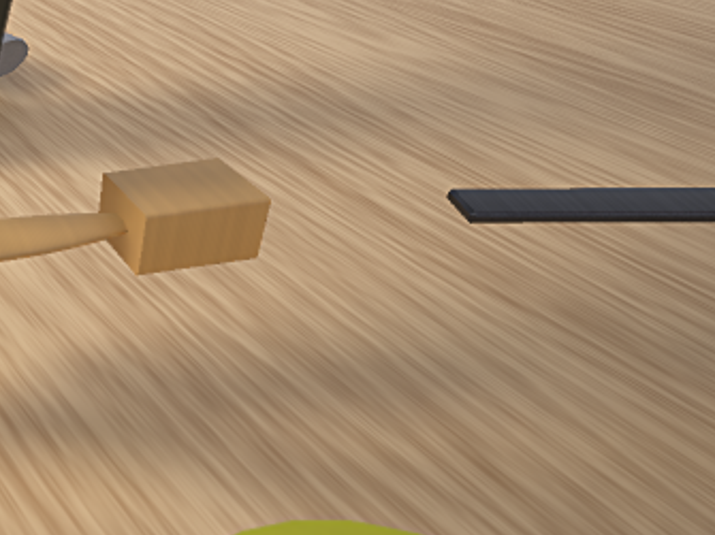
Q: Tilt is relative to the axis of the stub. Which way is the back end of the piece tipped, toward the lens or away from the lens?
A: Toward the lens
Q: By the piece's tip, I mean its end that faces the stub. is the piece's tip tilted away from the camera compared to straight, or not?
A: yes
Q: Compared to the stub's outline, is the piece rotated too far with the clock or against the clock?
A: against
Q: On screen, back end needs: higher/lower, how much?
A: Higher, 7°
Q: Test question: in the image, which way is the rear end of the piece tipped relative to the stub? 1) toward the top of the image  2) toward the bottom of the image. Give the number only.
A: 2
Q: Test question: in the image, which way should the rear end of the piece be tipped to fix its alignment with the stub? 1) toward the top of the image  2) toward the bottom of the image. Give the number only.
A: 1
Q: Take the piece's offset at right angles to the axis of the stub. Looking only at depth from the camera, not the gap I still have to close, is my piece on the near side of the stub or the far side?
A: It's on the near side.
